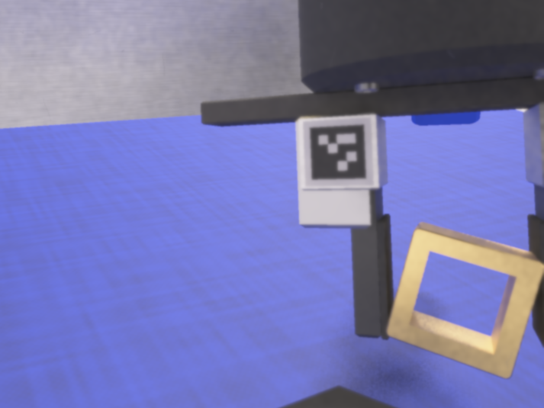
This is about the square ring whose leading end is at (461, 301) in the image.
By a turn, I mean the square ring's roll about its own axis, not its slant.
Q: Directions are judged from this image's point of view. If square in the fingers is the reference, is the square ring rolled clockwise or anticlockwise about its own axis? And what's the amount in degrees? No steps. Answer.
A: clockwise, 16°

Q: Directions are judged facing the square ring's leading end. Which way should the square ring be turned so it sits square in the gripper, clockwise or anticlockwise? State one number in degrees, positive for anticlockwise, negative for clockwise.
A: 16

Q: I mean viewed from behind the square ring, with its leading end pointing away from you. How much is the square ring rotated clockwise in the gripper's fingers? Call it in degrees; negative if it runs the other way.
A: -16
